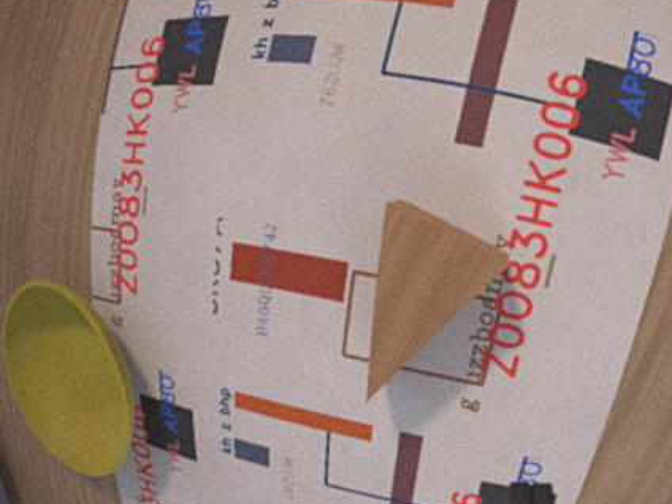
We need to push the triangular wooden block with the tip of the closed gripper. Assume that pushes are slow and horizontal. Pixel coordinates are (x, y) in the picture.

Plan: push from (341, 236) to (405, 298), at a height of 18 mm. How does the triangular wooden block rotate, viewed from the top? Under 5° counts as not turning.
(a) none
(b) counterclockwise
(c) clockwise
b
